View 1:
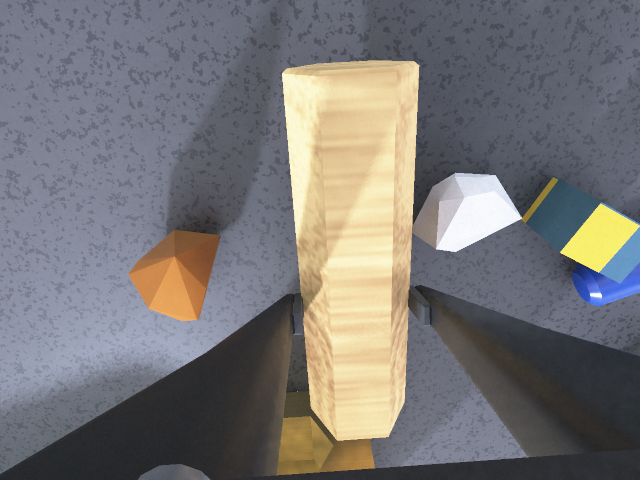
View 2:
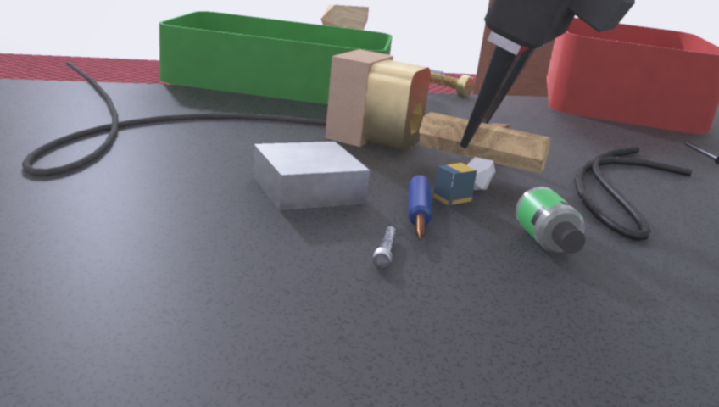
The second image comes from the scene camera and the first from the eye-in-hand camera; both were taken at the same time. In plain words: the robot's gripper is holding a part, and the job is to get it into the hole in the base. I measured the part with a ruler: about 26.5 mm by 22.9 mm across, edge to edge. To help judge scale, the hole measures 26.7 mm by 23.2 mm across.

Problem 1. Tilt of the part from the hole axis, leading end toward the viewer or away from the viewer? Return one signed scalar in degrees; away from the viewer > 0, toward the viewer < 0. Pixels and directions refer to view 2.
0

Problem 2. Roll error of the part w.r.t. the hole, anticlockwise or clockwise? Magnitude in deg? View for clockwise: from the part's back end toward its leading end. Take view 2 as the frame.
0°

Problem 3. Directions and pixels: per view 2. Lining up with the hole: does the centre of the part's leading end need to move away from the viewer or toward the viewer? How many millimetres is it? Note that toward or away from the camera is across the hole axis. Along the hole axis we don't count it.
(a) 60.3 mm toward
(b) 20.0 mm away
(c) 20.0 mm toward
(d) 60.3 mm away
b

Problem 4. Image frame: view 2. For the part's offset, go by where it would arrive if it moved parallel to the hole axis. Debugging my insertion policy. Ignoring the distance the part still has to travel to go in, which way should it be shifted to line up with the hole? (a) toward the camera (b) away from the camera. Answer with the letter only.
b

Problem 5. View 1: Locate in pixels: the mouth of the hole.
[288, 448]

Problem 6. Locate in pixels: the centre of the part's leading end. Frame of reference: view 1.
[357, 406]

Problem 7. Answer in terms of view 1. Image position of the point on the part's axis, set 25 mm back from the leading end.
[356, 335]

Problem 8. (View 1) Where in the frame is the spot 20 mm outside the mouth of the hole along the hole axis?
[282, 398]

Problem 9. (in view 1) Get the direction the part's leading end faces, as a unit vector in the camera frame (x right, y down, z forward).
[0.05, 0.90, 0.44]

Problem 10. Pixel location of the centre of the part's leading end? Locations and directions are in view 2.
[424, 128]

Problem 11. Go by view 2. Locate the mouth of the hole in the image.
[416, 118]

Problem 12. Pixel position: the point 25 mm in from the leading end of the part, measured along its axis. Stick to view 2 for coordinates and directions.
[456, 135]

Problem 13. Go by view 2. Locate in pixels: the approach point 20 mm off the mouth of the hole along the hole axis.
[440, 123]

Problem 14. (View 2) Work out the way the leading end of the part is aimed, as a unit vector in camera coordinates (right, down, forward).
[-0.90, -0.25, 0.35]

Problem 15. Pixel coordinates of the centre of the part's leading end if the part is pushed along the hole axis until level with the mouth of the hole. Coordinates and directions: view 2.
[406, 124]

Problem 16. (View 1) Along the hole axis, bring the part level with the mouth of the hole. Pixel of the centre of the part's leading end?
[358, 442]
